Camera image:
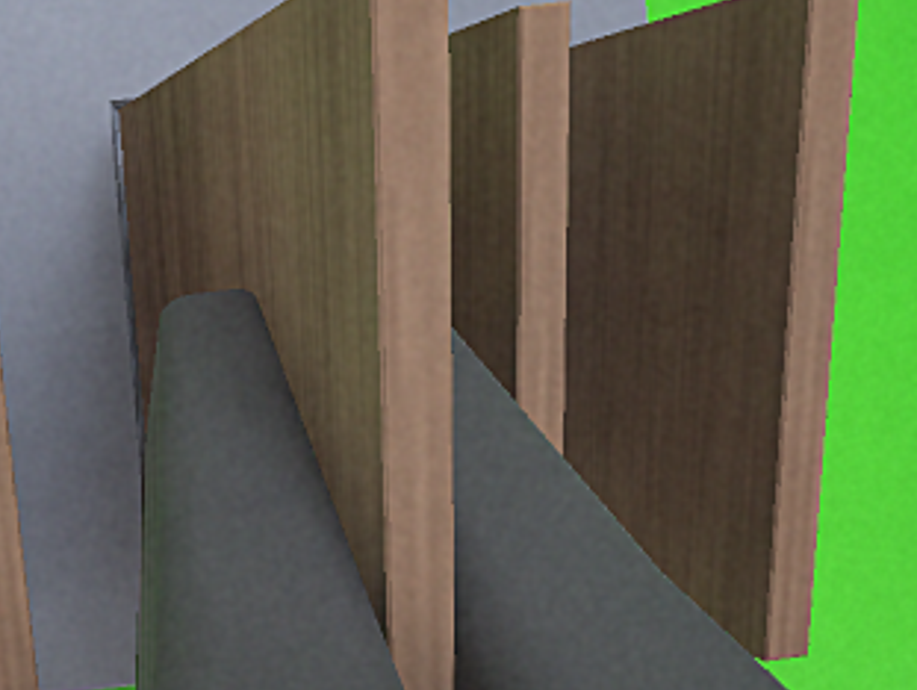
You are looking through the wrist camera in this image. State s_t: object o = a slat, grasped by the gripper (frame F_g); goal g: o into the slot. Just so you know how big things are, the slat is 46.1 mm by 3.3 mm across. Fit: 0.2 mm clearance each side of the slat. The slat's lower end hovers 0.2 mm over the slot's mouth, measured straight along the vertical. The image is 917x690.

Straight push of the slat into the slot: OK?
Yes. It's lined up and straight, so guide it straight in.
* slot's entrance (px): (155, 361)
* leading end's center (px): (156, 363)
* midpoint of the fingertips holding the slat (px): (263, 371)
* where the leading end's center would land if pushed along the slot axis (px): (155, 362)
